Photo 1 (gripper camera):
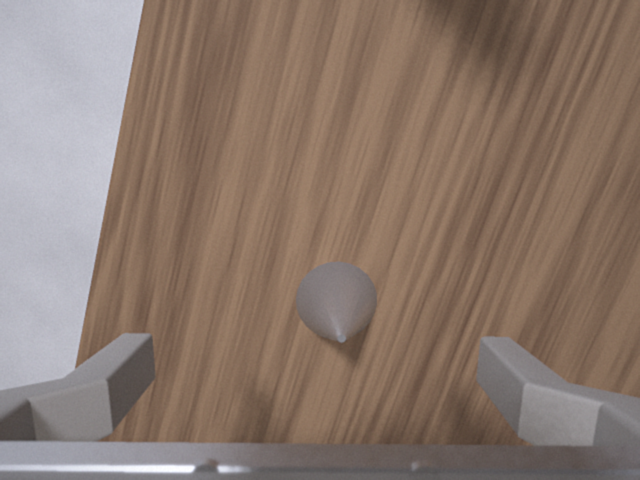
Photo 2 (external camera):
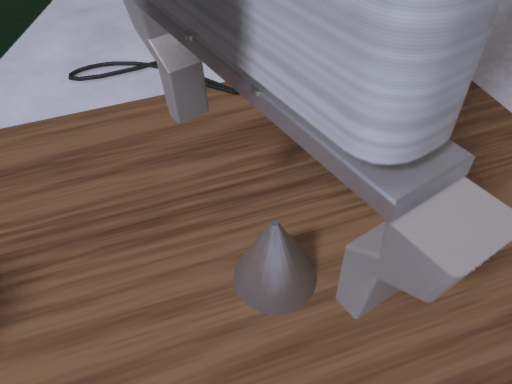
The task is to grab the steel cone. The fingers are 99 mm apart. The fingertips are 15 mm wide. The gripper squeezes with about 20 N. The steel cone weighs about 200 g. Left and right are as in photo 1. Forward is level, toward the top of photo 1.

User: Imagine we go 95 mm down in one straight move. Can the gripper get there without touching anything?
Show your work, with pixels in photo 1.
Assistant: Path of the gripper's tip: (316, 358) to (317, 272)
Height above the table: 88 mm to -7 mm
After 89 mm, a finger hits the table at (424, 263).
Answer: No
